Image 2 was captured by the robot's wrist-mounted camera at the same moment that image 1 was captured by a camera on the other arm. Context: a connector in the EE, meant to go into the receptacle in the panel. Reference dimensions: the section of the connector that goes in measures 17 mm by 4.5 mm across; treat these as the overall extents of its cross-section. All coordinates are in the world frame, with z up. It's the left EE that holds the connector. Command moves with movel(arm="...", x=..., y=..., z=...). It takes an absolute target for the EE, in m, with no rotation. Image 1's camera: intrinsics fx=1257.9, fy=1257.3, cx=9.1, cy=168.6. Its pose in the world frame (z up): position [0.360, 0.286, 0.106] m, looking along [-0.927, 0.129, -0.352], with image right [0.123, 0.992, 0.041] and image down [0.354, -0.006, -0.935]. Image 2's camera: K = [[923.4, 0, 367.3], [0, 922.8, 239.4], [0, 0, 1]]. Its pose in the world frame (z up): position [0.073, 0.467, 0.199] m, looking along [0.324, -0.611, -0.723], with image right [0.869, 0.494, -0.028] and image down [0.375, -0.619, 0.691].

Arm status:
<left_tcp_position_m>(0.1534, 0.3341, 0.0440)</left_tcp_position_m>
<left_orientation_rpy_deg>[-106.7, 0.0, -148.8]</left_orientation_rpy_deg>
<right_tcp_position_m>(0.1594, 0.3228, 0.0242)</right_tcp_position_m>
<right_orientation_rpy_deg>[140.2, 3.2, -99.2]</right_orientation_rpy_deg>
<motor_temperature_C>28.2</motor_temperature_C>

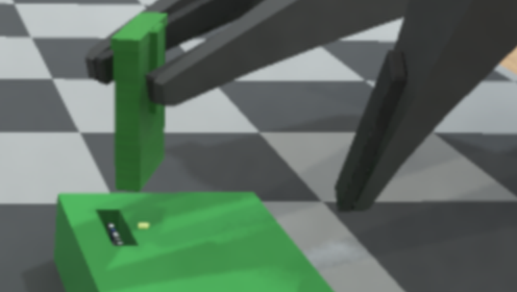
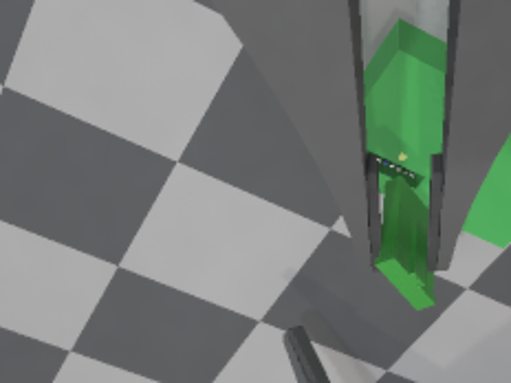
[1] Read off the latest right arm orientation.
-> [140.2, 3.2, -99.2]
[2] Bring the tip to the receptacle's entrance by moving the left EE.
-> movel(arm="left", x=0.1495, y=0.3313, z=0.0320)
